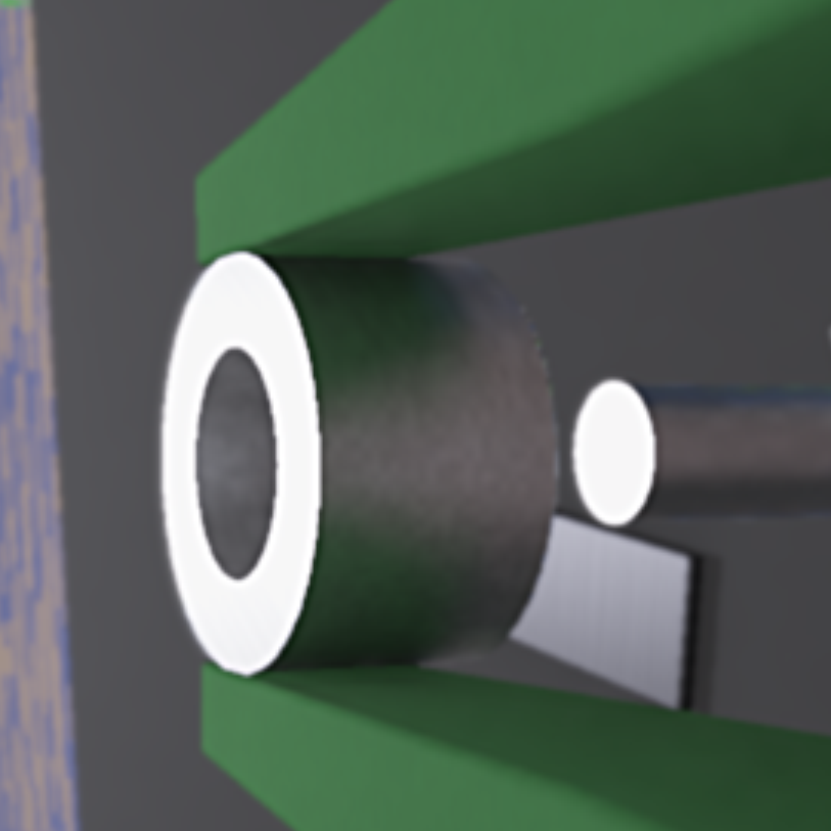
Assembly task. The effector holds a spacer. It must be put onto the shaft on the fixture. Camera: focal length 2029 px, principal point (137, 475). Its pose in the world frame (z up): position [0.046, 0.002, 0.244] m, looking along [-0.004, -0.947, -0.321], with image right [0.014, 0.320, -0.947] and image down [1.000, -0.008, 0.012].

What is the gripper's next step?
It's lined up and straight, so guide it straight on.

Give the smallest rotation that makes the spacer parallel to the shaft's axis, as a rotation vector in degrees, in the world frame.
[0, 0, 0]

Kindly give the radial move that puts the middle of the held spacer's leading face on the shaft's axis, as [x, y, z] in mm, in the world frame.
[-0.3, 0.8, 0.0]

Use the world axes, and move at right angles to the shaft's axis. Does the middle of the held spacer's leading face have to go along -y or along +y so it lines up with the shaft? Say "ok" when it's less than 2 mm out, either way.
ok

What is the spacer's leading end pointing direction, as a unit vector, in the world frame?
[0.00, 0.00, -1.00]

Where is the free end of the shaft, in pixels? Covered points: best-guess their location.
(613, 453)

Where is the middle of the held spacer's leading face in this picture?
(457, 461)

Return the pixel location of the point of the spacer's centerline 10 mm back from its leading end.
(285, 463)

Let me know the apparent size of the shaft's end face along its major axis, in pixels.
137 px

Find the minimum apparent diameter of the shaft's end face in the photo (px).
74 px

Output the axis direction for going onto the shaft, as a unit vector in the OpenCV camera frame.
[0.95, -0.01, 0.32]

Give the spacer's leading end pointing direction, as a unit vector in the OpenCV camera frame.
[0.95, -0.01, 0.32]

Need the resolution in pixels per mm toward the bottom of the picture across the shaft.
18.2

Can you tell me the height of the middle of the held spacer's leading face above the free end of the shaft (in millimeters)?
9.1 mm

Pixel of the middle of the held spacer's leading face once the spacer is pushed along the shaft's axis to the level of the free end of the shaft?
(605, 459)

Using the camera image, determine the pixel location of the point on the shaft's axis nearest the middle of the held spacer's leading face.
(464, 454)
